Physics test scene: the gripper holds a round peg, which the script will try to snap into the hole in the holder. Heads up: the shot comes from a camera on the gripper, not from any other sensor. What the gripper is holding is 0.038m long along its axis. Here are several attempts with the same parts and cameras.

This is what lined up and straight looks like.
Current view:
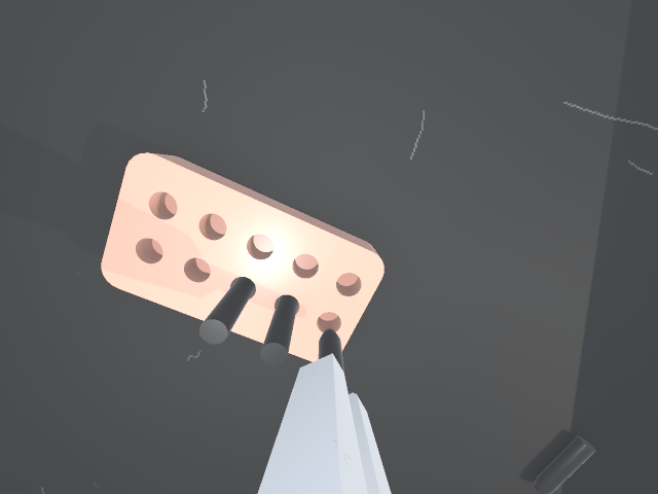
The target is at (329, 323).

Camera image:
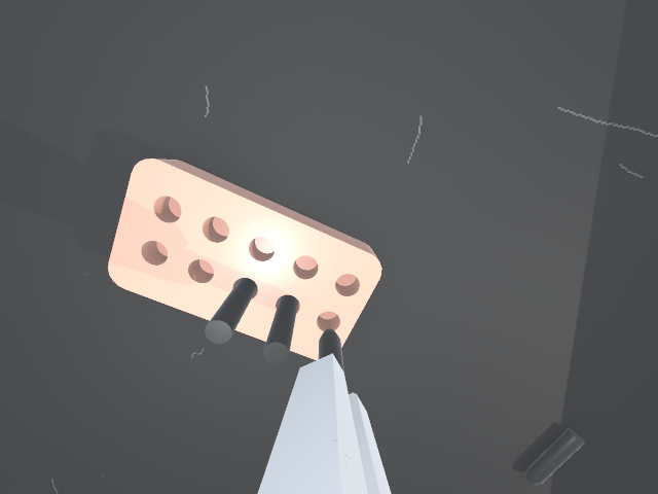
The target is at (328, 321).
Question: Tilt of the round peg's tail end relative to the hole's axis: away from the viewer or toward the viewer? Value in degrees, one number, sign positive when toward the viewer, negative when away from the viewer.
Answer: 1.1
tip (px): (329, 334)
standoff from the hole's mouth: 11.4 mm

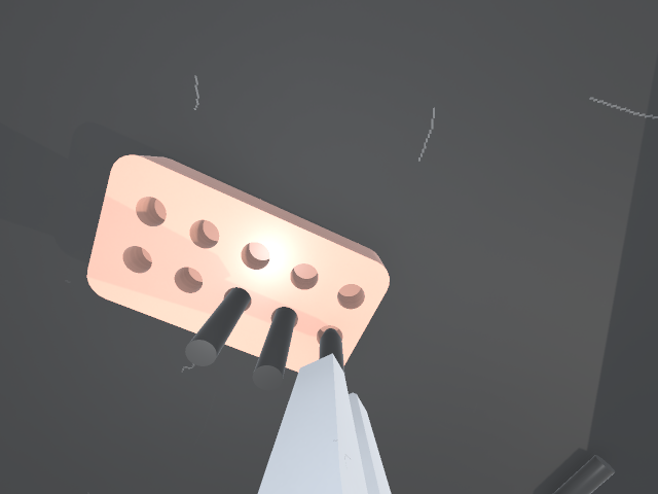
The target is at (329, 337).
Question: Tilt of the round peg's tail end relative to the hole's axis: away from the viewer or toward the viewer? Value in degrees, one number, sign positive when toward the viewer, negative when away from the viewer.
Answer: 0.0
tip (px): (330, 334)
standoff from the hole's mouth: 0.2 mm

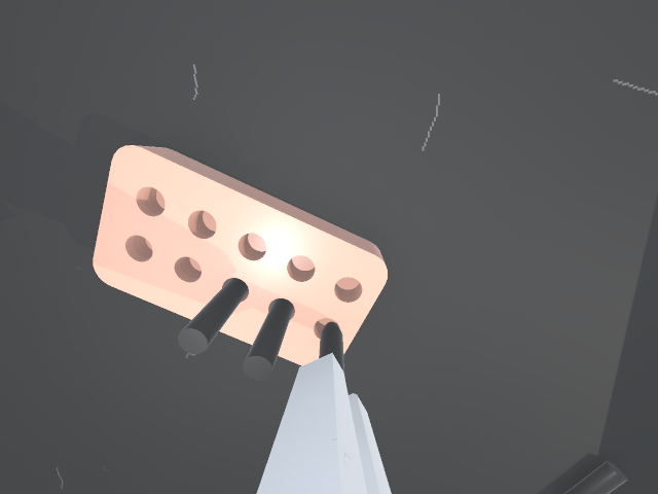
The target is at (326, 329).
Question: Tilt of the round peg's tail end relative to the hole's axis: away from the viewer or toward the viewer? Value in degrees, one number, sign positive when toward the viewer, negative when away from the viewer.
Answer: -3.8
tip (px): (331, 327)
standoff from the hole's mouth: 0.3 mm

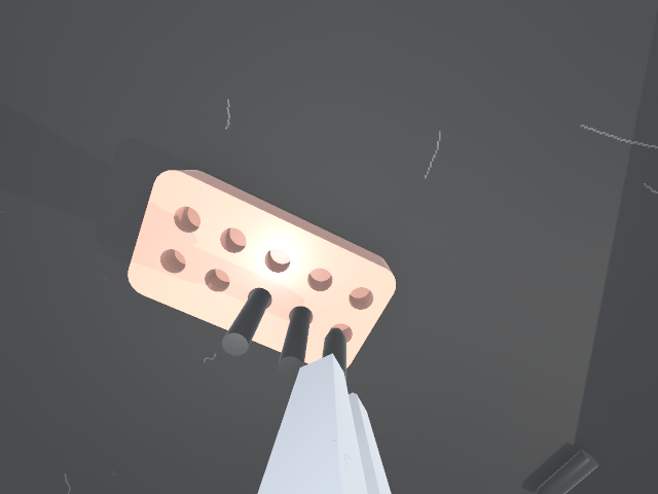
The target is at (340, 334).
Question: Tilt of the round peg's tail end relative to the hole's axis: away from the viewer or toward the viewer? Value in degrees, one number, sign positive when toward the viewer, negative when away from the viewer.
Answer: -0.4
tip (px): (336, 333)
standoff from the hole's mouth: 10.4 mm
